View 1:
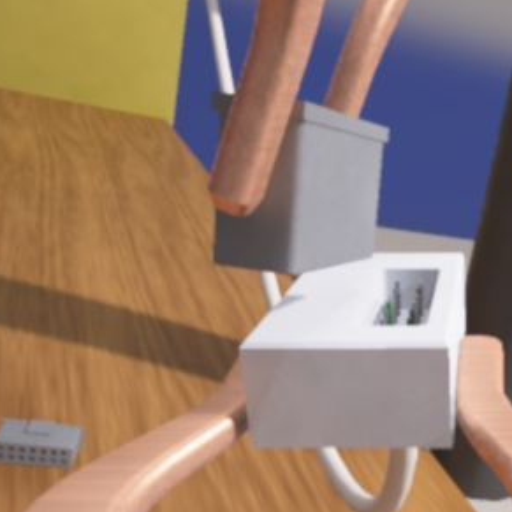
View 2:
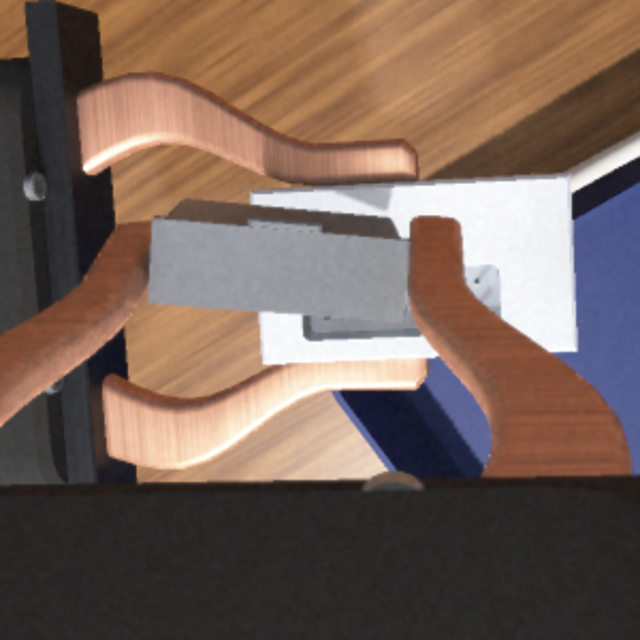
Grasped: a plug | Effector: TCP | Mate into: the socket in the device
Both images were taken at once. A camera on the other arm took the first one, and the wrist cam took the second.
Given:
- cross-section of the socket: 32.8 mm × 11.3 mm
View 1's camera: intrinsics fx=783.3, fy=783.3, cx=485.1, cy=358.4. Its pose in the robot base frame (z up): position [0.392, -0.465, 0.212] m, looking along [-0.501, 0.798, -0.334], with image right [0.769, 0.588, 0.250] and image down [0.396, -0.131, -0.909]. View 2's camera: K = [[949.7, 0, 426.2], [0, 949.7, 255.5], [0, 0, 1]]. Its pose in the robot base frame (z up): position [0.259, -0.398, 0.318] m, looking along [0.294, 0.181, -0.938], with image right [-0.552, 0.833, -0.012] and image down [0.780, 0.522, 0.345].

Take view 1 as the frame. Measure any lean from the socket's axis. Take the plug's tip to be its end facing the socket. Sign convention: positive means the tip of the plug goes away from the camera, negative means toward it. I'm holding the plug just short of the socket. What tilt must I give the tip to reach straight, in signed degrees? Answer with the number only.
7.7

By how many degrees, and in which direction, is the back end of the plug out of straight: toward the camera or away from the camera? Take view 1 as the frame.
7.7°, away from the camera

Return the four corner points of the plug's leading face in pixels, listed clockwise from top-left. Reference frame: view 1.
[209, 264], [309, 249], [374, 258], [294, 276]

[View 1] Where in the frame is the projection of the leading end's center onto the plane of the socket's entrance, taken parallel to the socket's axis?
[308, 325]

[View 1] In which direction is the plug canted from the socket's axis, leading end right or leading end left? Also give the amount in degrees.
Left, 8.6 deg

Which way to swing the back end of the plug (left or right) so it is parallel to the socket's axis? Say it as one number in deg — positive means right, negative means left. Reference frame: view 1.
-8.6

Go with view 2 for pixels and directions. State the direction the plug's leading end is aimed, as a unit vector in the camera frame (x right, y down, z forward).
[-0.11, -0.21, 0.97]

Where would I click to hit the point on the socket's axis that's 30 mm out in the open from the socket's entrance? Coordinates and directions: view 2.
[382, 336]

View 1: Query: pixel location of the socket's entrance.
[400, 293]

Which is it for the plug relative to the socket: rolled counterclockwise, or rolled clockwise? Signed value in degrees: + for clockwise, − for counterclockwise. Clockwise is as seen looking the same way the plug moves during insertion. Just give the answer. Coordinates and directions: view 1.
9.2

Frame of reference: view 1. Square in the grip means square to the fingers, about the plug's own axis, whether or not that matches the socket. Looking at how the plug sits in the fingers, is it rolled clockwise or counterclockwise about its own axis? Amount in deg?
Clockwise, 7.5 deg

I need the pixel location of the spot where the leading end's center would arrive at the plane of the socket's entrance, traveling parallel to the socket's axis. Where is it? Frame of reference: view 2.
[297, 237]

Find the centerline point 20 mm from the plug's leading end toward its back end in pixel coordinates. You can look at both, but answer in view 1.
[313, 113]

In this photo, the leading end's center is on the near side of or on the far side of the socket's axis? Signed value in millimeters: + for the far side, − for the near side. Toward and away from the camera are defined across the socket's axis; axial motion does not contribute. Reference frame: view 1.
-13.9

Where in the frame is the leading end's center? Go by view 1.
[302, 260]

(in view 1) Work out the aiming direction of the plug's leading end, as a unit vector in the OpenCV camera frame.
[-0.12, 0.97, 0.21]

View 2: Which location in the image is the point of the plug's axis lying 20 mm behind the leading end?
[281, 271]

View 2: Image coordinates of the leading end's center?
[285, 242]

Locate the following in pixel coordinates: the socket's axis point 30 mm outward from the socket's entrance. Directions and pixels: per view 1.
[391, 101]

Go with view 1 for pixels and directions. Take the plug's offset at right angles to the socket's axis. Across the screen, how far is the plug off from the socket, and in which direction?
14.3 mm to the left

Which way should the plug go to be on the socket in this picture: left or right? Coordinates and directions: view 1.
right

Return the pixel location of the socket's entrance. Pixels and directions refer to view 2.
[400, 303]
